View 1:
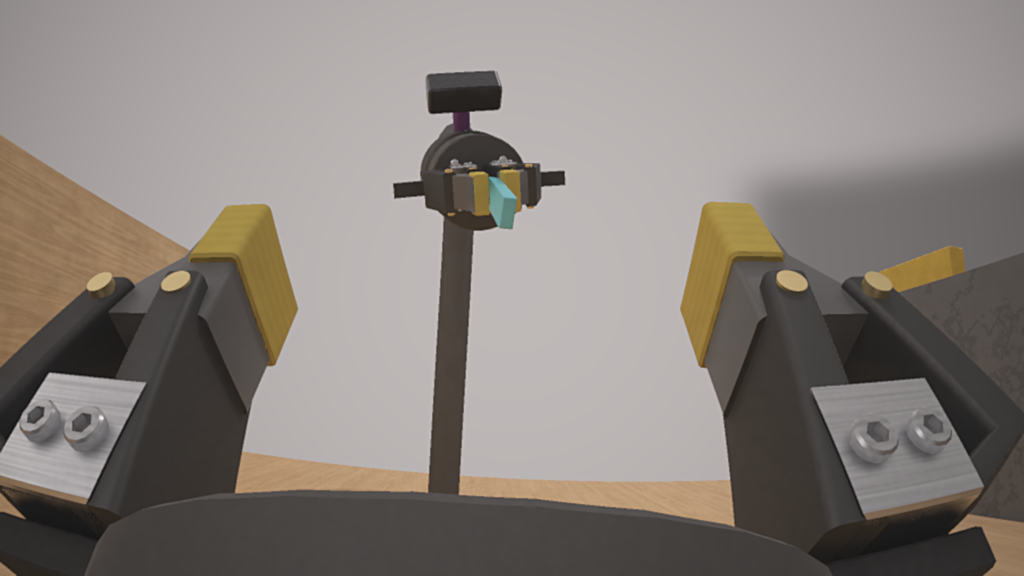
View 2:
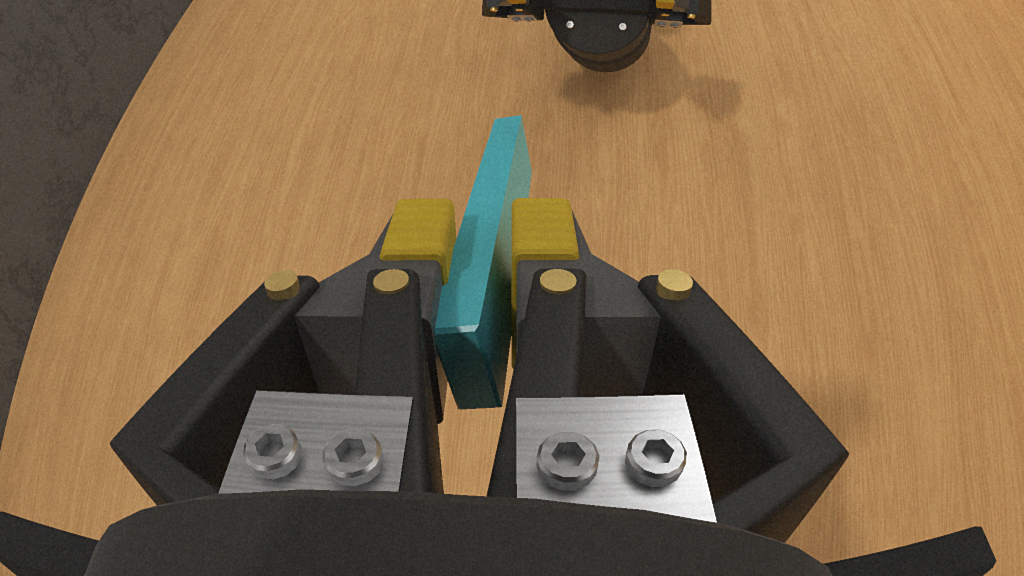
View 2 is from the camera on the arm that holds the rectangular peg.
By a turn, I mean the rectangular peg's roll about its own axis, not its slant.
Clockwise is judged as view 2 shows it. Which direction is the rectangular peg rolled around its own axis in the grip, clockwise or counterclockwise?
Counterclockwise
